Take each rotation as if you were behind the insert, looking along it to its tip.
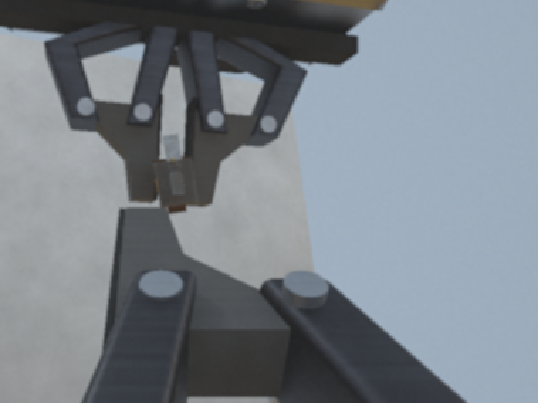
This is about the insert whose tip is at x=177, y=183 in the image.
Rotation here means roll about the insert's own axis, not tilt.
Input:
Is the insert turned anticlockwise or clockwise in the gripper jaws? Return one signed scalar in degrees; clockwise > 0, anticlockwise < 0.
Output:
13

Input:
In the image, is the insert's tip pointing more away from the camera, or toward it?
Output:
toward
